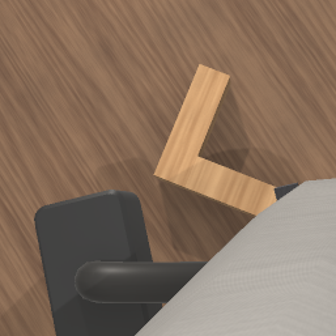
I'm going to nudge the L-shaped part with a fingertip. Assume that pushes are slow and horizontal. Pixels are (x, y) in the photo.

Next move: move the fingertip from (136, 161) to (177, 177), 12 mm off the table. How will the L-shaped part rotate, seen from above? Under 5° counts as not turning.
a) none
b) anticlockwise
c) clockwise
b

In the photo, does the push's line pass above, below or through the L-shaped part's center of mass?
Below it
